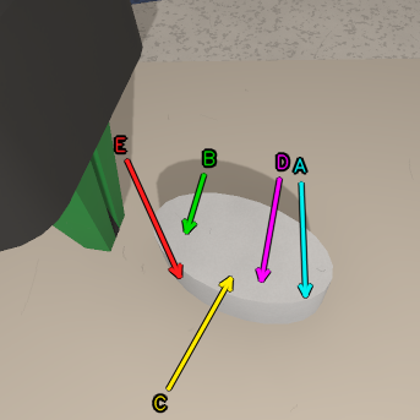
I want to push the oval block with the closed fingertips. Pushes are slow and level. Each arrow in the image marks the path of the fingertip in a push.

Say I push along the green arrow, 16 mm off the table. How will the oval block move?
It slides, and turns counterclockwise by about 25° (seen from above).
